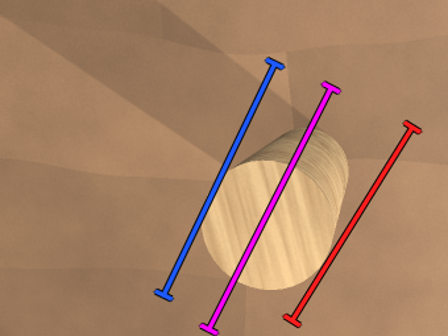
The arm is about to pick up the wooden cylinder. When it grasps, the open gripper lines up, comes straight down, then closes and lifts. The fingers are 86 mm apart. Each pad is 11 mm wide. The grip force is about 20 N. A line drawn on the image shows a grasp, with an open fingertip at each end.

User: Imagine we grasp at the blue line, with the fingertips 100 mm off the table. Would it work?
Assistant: No.
